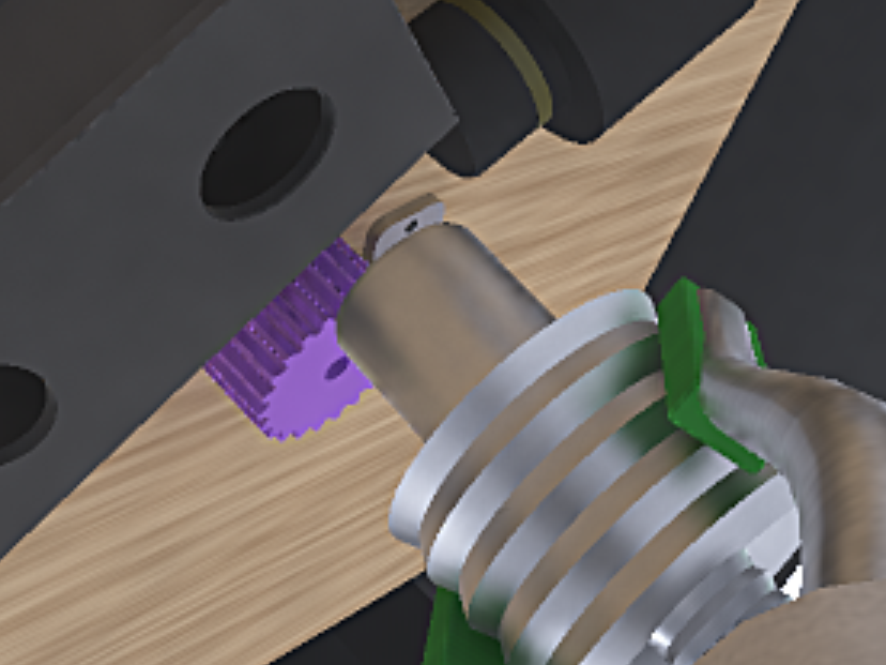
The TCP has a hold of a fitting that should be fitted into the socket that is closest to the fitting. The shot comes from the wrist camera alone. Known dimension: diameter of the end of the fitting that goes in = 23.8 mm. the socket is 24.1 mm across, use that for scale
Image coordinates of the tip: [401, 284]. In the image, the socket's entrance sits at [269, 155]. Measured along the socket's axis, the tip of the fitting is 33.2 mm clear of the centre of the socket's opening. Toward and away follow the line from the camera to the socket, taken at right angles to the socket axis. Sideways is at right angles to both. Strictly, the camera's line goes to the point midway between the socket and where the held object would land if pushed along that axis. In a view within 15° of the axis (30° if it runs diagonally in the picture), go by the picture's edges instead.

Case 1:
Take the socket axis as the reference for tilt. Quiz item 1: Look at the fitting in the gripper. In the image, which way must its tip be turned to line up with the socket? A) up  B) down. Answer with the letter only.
B

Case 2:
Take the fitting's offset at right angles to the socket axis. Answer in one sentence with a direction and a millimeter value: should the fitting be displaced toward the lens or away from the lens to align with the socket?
It should be displaced 5.6 mm away from the lens.
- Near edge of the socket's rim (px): [236, 123]
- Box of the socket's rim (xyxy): [202, 89, 333, 218]
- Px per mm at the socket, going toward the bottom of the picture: 6.8
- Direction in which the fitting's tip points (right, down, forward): [-0.67, -0.65, 0.36]
